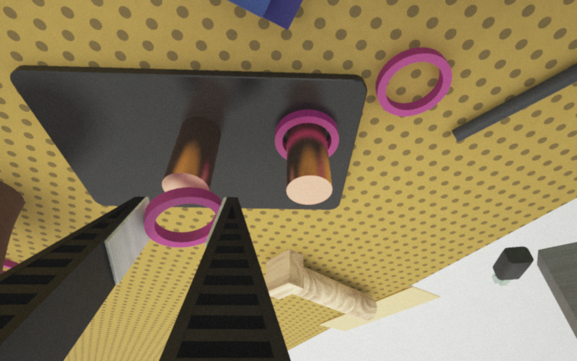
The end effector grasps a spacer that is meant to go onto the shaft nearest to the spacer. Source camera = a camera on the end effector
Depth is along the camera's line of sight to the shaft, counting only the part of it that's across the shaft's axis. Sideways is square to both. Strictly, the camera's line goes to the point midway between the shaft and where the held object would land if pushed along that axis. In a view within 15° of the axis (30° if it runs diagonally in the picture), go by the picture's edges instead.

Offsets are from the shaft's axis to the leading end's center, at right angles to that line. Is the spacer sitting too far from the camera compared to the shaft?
Yes
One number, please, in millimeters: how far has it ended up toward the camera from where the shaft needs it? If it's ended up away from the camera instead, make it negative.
-2.6 mm
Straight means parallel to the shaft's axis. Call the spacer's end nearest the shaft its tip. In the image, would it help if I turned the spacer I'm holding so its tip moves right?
Yes
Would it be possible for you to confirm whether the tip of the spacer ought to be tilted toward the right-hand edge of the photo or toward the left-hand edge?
It ought to be tilted toward the right-hand edge.
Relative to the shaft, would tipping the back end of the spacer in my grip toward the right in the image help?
No
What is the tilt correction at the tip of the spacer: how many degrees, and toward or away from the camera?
9° toward the camera
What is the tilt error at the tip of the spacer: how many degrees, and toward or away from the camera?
9° away from the camera
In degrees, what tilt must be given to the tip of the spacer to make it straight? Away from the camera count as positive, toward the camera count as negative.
-9°
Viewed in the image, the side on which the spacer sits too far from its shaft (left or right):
Right
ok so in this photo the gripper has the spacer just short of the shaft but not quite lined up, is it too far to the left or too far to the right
too far to the right
